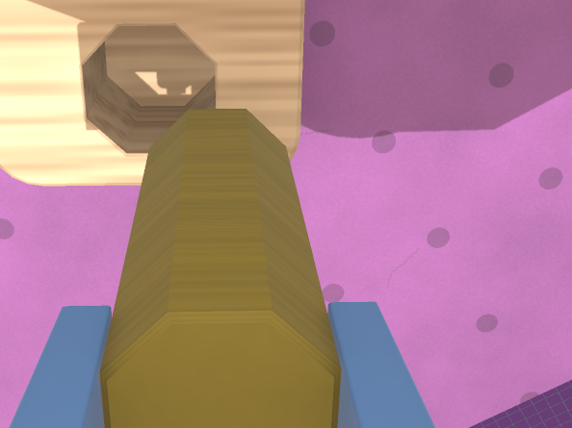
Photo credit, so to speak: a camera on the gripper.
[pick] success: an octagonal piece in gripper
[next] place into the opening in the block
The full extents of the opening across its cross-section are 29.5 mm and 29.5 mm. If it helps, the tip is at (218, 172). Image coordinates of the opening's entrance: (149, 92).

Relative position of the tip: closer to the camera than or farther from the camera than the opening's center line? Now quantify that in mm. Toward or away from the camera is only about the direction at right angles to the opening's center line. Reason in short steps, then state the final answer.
Tip at (218, 172), opening at (149, 92)
Gap along the axis ≈ 12.4 mm
Pushed straight in, it lands at (217, 152)
Its miss has a component of 51.4 px farther from the camera
Scale that way ≈ 4.17 px/mm
Offset = 51.4 / 4.17 = 12.3 mm
So: 12.3 mm farther
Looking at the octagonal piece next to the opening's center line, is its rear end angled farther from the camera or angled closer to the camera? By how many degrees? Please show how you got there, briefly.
If it were straight, the octagonal piece would be seen about 22° from end-on
It's seen about 22° from end-on
Its rear end leans 22 - 22 = 0°
So: 0 degrees
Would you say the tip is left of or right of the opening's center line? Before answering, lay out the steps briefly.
Tip at (218, 172), opening at (149, 92)
Gap along the axis ≈ 12.4 mm
Pushed straight in, it lands at (217, 152)
Its miss has a component of 74.2 px right
Scale that way ≈ 4.38 px/mm
Offset = 74.2 / 4.38 = 16.9 mm
So: right
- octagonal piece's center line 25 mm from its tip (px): (218, 221)
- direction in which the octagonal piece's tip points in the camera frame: [-0.02, -0.42, 0.91]
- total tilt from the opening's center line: 0 degrees
